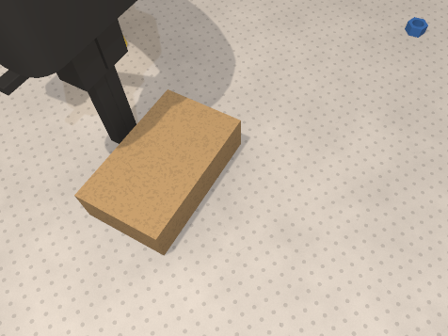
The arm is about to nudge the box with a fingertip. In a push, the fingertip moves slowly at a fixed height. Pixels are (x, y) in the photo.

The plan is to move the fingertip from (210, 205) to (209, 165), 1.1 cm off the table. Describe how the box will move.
It slides, and turns counterclockwise by about 10° (seen from above).
